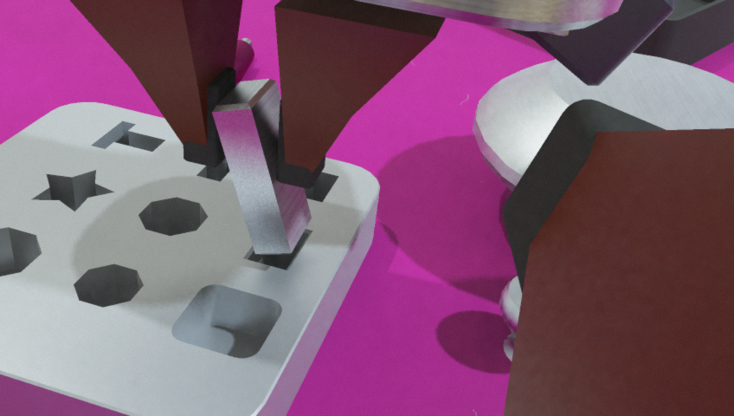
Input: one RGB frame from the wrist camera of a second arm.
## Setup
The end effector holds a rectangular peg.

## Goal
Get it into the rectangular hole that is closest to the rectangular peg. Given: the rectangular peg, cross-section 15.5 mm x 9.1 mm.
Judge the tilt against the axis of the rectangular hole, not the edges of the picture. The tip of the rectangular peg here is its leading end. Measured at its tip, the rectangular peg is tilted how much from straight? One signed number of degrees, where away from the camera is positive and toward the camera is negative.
-6°
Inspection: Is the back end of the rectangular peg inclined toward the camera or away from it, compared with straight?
The back end is inclined 6° away from the camera.
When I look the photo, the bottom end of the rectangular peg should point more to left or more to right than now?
left
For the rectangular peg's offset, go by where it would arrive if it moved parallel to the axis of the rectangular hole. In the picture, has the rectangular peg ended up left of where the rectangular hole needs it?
No
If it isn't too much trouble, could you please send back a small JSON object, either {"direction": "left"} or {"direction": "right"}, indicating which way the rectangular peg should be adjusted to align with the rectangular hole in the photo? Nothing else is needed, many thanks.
{"direction": "left"}
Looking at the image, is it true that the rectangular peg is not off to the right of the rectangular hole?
No
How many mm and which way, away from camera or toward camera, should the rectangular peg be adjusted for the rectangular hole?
4 mm away from the camera.
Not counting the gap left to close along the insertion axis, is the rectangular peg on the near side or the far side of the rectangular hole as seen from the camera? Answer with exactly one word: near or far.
near
